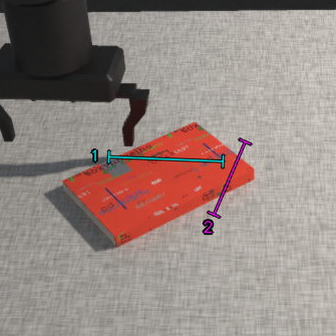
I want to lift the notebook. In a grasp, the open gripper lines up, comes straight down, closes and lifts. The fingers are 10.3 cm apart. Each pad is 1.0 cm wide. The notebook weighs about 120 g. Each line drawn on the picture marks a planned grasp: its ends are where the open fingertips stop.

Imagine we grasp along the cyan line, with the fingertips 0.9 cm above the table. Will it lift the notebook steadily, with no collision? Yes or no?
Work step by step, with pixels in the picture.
Open fingertips: (108, 156) and (222, 161)
Way in: a finger hits the notebook at (232, 156).
Answer: No
